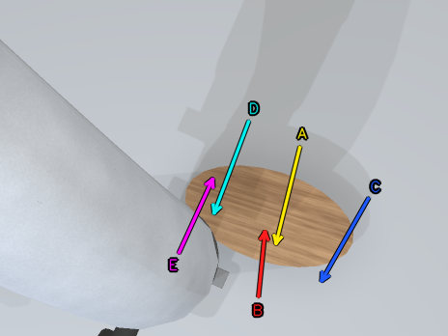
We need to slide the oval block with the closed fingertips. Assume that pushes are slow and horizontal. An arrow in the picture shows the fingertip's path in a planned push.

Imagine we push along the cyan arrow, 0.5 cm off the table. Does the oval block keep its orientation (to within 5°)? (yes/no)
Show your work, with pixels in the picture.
The push goes from [248, 121] to [214, 213].
In the picture, it goes mostly down.
The center of mass is at [268, 216].
The push's line passes left of the center of mass.
Pushing down, left of the center of mass, turns it counterclockwise.
Answer: no
